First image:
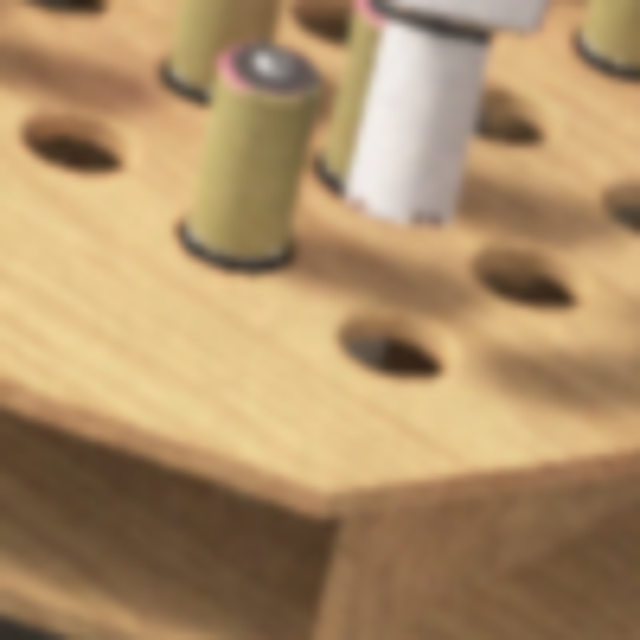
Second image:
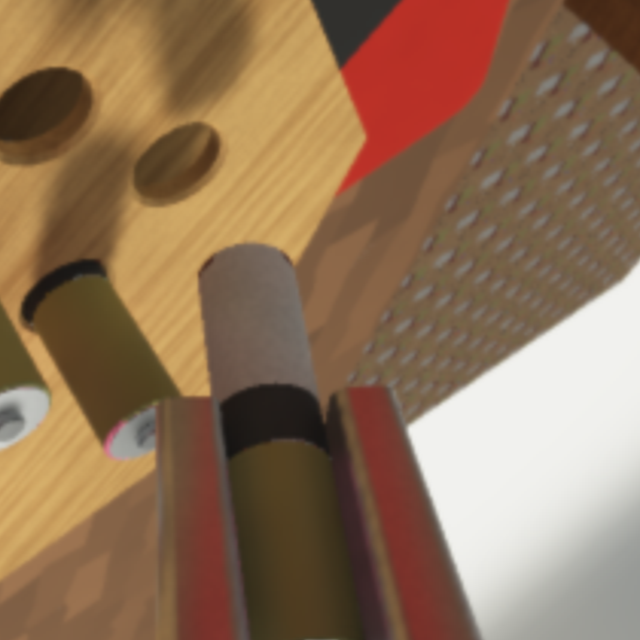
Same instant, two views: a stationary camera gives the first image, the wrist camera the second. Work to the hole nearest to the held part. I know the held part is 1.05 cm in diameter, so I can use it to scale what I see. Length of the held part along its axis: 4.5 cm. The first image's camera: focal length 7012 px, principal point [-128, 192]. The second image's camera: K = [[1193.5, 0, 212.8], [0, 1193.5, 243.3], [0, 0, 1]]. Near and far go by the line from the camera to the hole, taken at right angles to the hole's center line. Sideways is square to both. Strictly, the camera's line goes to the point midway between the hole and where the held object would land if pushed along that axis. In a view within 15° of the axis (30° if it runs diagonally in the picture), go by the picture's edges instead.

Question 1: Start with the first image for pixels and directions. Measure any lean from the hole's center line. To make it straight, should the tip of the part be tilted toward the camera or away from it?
The tip should be tilted 25° away from the camera.
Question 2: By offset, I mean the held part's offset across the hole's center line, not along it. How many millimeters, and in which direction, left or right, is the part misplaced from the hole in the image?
2.9 mm, left
